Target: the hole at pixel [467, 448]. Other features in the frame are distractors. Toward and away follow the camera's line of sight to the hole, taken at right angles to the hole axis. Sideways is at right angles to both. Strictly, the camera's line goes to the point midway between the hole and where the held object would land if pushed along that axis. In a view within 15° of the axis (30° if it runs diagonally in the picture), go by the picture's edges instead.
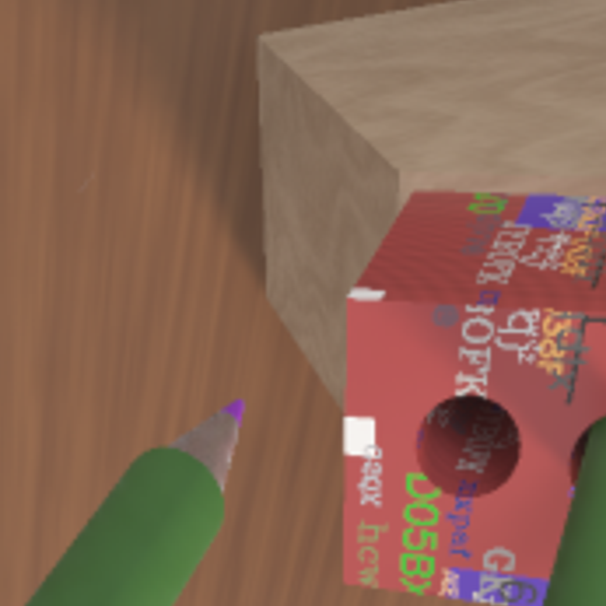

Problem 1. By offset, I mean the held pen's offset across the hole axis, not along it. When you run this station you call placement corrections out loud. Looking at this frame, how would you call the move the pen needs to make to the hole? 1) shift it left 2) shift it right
2
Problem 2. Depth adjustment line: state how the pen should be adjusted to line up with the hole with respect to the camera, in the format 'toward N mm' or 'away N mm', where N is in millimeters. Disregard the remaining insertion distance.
away 5.3 mm
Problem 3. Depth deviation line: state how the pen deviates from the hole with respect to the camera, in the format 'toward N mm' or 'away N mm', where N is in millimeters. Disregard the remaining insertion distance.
toward 5.3 mm
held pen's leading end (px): (239,404)
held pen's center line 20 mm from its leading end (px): (168,508)
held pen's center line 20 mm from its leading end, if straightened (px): (169,509)
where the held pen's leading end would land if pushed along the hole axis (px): (307,301)
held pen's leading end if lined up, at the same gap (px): (421,561)
